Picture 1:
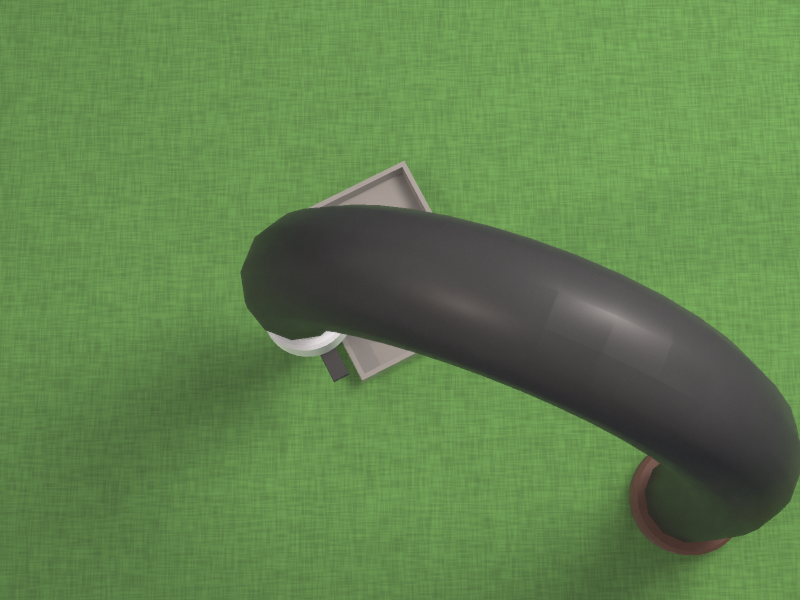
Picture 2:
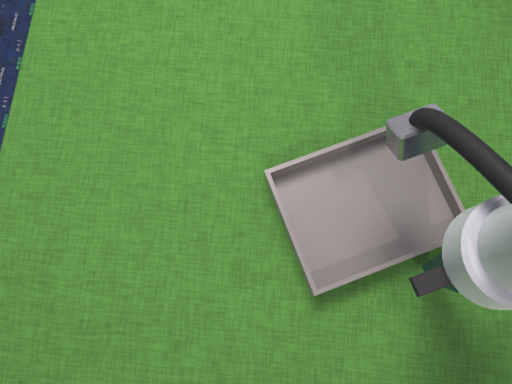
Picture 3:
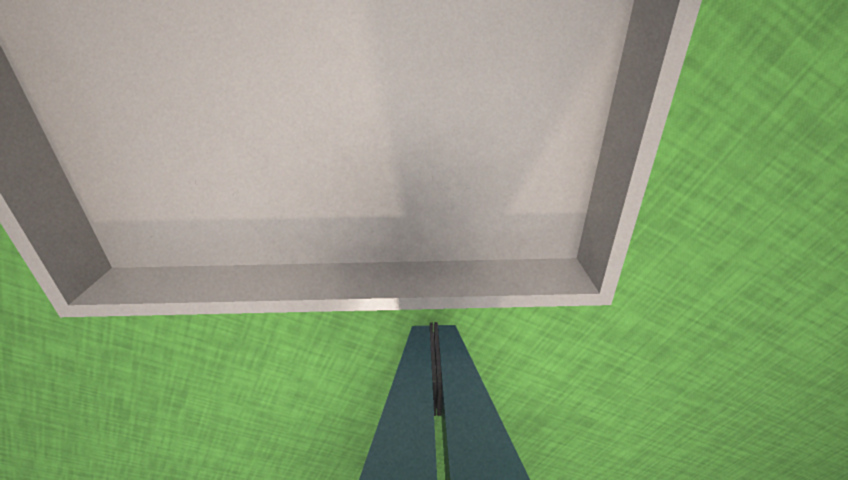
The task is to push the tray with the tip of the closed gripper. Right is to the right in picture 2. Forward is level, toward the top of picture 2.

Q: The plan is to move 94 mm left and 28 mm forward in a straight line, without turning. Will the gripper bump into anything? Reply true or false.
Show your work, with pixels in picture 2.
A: Path of the gripper's tip: (431, 271) to (318, 237)
Height above the table: 15 mm to 15 mm
After 15 mm, a finger hits the tray at (412, 257).
Answer: true
